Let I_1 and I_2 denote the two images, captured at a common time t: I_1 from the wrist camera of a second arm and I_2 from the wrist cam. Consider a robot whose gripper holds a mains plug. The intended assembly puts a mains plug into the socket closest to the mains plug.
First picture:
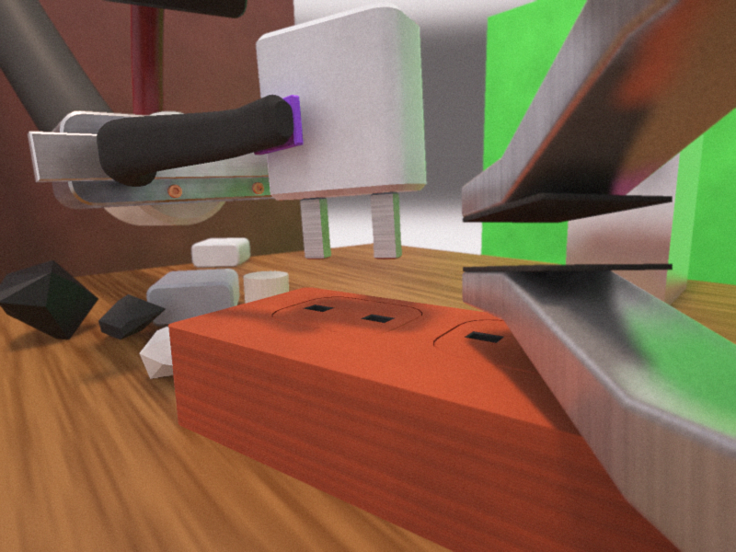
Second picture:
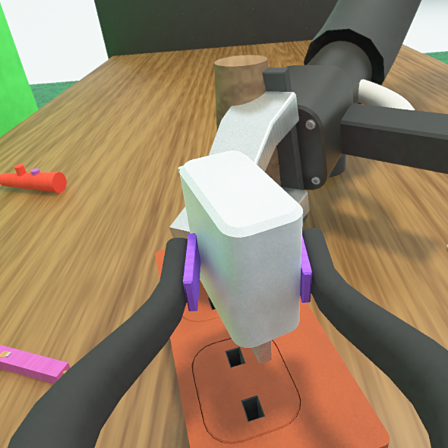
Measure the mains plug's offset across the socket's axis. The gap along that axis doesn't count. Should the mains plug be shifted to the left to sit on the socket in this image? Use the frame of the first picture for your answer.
Yes
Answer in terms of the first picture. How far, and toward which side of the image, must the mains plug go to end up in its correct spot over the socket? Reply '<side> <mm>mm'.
left 1.8mm
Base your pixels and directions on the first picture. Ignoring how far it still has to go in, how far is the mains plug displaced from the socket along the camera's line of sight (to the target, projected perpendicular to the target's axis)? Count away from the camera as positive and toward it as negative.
-7.1 mm
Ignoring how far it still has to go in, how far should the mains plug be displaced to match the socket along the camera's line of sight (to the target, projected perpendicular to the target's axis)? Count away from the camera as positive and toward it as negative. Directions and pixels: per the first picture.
+7.1 mm
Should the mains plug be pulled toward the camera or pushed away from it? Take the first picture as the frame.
pushed
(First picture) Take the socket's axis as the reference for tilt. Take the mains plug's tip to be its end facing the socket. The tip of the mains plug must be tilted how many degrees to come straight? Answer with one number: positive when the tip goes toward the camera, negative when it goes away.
-2°
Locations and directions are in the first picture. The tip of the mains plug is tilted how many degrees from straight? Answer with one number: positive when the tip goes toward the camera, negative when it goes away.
+2°
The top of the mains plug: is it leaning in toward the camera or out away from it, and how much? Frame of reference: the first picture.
Out away from the camera, 2 degrees
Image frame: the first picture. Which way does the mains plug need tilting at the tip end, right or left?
Left
